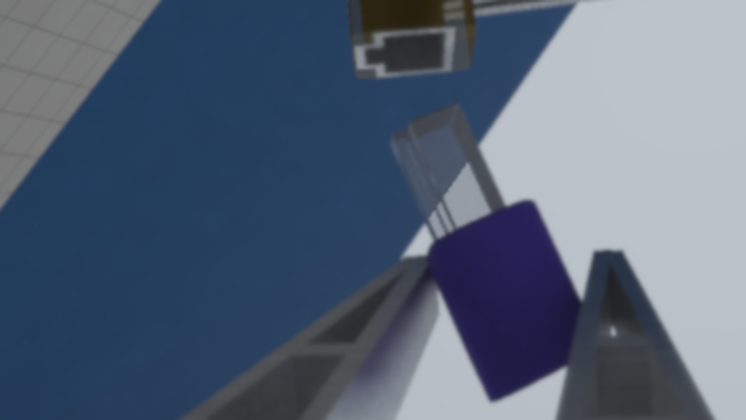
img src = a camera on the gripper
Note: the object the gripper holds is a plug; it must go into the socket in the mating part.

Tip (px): x=430, y=122
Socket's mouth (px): x=414, y=52
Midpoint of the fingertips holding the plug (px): x=516, y=282
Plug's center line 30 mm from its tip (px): x=526, y=334
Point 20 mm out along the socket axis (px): x=431, y=214
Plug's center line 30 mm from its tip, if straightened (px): x=455, y=356
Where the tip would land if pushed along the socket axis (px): x=427, y=88
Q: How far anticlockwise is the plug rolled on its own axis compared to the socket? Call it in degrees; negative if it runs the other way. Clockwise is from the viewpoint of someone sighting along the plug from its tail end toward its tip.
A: -2
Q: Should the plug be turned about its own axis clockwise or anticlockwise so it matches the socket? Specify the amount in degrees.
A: Anticlockwise, 2°
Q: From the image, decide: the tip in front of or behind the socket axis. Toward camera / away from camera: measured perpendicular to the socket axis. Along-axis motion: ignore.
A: Behind
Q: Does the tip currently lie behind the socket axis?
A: Yes
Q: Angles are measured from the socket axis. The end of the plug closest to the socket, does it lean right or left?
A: It leans left.
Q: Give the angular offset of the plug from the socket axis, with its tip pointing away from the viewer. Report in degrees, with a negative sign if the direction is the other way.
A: -5
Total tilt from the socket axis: 18°
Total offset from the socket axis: 13.1 mm
